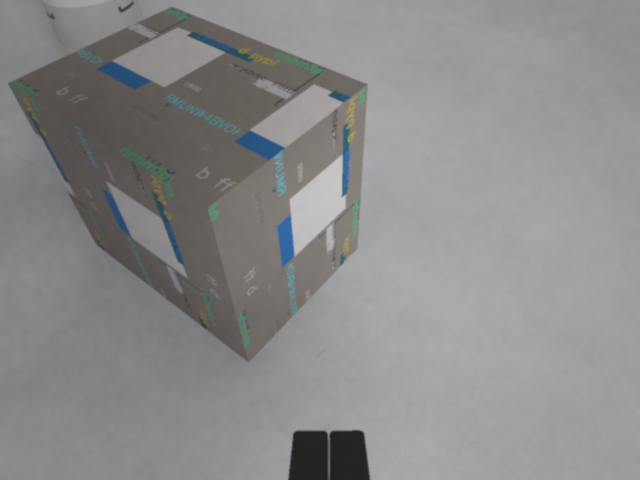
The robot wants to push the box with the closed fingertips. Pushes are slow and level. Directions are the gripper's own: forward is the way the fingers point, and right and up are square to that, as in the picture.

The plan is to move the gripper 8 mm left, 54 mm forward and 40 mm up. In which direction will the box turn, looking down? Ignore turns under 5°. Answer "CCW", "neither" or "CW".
CCW

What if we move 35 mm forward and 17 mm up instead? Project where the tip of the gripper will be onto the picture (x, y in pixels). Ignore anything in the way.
(327, 303)

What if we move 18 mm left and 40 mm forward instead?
(265, 356)

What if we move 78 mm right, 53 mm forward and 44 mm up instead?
(598, 191)

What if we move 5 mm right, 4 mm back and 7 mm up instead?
(354, 425)

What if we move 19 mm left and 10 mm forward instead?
(243, 418)

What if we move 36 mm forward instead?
(328, 362)
